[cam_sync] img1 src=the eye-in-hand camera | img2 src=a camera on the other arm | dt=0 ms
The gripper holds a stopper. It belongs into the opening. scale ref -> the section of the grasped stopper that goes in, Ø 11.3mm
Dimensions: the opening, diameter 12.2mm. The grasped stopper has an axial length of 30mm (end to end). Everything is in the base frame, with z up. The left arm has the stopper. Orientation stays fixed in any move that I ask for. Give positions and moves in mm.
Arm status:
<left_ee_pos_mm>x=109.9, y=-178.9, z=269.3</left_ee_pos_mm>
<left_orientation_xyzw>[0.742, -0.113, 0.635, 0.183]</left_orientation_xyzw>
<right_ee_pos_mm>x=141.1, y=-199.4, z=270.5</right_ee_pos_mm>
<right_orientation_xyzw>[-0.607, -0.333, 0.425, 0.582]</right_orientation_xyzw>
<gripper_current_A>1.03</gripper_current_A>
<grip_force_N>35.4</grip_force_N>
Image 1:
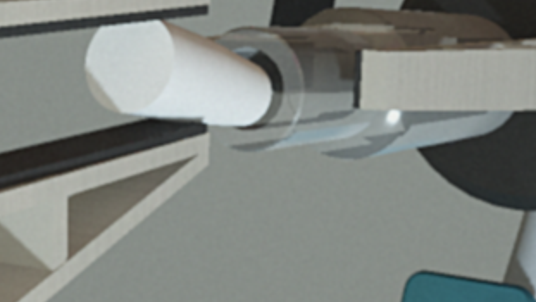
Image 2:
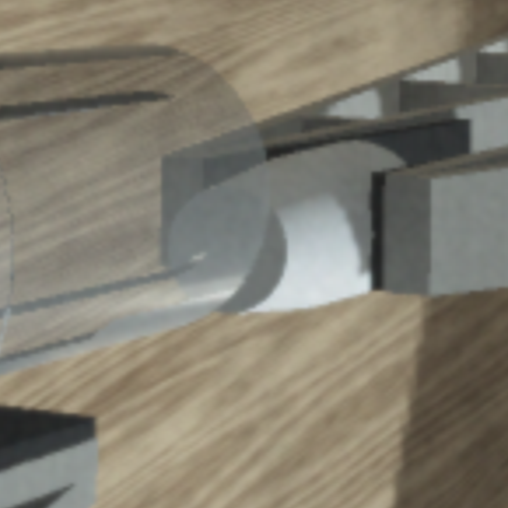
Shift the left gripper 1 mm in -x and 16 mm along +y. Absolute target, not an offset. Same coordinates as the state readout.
x=108.9, y=-162.9, z=269.3
